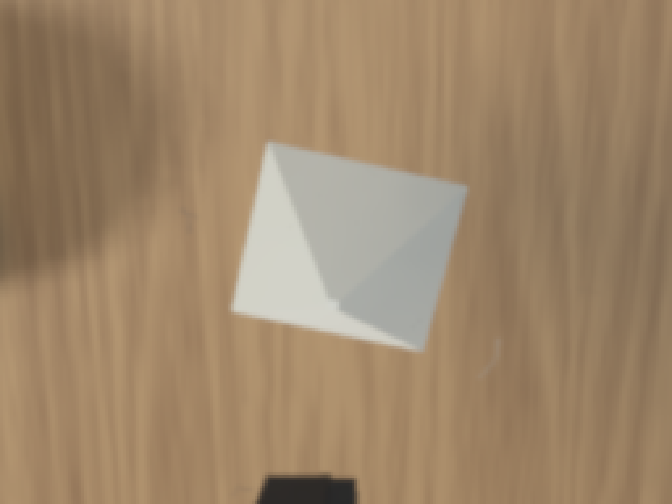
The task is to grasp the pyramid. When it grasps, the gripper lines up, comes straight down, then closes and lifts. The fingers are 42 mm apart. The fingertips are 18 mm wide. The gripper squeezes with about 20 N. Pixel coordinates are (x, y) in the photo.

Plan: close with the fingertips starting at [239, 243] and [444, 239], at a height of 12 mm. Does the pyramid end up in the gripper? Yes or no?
No
